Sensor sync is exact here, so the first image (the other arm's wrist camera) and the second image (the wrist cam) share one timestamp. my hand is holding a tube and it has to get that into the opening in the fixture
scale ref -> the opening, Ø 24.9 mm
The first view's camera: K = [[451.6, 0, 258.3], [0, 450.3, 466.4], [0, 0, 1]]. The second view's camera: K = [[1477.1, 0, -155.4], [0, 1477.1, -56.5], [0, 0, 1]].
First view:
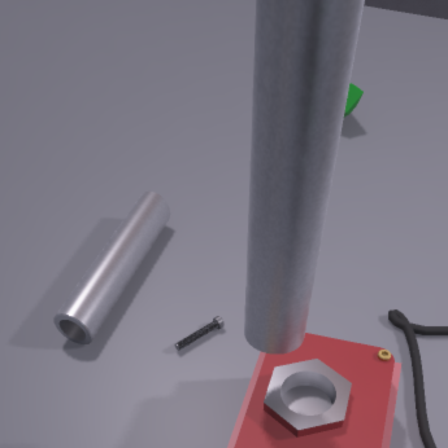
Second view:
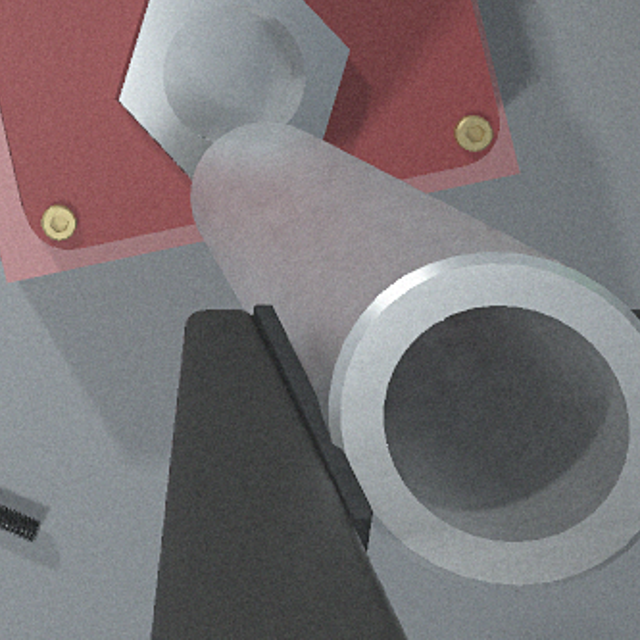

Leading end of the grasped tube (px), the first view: (274, 333)
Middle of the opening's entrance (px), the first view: (308, 392)
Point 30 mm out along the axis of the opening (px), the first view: (316, 344)
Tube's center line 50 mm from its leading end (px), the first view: (288, 204)
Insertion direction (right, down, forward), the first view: [-0.01, 0.48, 0.88]
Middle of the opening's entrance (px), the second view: (234, 75)
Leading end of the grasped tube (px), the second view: (268, 198)
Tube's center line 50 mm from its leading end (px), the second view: (321, 249)
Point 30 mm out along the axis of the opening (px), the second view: (272, 84)
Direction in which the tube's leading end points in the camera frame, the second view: [0.15, 0.05, 0.99]
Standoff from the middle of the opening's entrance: 27.2 mm
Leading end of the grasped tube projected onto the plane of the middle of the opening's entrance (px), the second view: (234, 178)
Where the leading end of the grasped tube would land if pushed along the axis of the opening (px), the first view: (271, 377)

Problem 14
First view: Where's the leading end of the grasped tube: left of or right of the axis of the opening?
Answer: Left

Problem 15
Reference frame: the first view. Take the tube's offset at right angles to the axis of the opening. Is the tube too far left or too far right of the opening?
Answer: left

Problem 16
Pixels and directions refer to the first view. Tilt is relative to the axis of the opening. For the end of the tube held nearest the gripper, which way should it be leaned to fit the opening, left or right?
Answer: left

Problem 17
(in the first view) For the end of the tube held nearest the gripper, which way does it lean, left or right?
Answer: right

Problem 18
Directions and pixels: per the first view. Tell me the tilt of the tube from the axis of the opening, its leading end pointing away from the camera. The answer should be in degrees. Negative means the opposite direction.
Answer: -5

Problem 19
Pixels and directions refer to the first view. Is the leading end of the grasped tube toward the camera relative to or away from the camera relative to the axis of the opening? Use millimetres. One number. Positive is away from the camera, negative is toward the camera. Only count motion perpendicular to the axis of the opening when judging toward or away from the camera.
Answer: 6.5

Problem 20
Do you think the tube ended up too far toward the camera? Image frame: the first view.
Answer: No
